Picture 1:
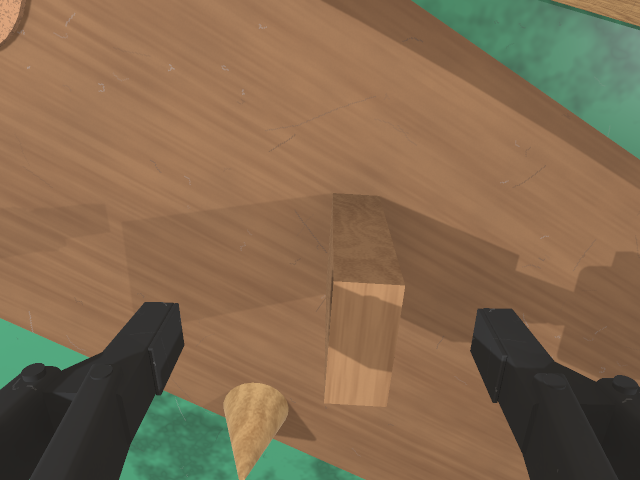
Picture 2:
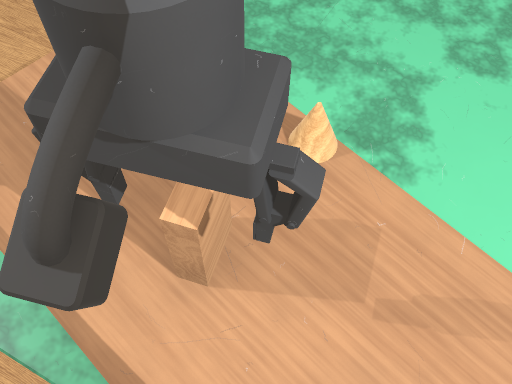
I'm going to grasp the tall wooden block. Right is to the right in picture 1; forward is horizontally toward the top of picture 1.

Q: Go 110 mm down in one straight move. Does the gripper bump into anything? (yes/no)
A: no
